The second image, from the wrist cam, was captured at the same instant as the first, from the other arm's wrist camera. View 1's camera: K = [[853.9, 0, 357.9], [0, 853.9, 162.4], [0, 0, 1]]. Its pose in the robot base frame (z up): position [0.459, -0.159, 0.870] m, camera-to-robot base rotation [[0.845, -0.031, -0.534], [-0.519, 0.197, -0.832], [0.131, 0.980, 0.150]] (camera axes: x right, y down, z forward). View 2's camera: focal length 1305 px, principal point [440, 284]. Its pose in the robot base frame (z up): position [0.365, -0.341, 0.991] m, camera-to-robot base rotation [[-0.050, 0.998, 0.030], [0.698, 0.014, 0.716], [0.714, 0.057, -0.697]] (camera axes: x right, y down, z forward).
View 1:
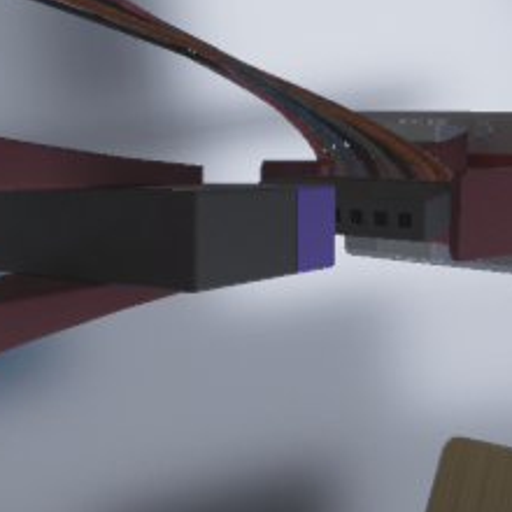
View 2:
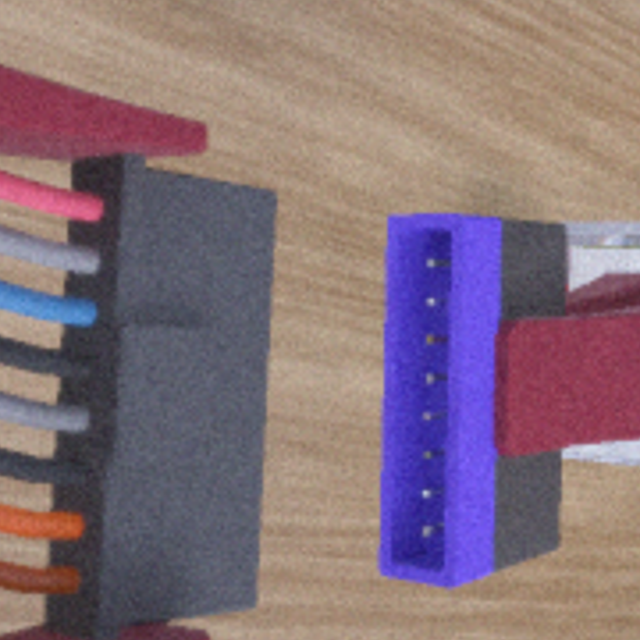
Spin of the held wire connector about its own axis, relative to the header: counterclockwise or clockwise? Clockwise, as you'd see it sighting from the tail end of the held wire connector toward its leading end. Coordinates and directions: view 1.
Counterclockwise
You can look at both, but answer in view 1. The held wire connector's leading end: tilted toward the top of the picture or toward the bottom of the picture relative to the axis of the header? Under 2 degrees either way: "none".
Down
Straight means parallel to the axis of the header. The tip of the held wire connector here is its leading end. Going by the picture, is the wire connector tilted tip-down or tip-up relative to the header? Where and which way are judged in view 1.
tip-down
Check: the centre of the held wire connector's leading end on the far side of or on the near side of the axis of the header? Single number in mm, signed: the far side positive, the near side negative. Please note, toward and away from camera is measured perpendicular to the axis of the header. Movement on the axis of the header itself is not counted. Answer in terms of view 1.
2.5
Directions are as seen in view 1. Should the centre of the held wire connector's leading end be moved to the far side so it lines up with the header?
No
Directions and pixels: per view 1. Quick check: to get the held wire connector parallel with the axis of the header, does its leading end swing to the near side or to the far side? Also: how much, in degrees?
4 degrees to the far side
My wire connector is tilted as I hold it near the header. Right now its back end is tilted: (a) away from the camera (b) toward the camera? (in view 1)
a
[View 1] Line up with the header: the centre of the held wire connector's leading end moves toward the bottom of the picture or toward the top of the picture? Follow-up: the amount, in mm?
0.6 mm up
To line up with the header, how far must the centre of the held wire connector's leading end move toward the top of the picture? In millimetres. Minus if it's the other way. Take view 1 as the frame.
0.6
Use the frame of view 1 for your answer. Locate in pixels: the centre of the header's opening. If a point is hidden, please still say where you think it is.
[209, 220]
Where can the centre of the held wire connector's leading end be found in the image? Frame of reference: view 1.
[322, 214]
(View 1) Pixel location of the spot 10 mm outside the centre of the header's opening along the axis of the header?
[257, 216]
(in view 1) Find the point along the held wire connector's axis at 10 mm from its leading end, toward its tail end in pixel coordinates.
[351, 203]
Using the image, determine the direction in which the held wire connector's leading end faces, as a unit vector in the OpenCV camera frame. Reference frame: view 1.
[-0.46, 0.13, -0.88]
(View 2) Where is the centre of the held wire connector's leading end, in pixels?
[244, 396]
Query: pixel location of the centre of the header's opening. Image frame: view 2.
[420, 398]
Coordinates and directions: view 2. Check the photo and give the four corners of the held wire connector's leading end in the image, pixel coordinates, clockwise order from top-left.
[230, 194], [279, 189], [258, 610], [208, 599]
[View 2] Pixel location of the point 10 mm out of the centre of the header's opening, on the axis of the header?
[366, 405]
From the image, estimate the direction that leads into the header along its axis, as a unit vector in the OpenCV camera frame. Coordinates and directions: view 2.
[0.54, 0.00, 0.84]
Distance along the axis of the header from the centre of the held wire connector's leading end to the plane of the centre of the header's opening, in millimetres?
29.6 mm
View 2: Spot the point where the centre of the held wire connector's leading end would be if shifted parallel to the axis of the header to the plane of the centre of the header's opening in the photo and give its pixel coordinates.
[427, 377]
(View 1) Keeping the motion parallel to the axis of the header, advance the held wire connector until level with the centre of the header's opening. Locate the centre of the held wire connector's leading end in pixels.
[196, 225]
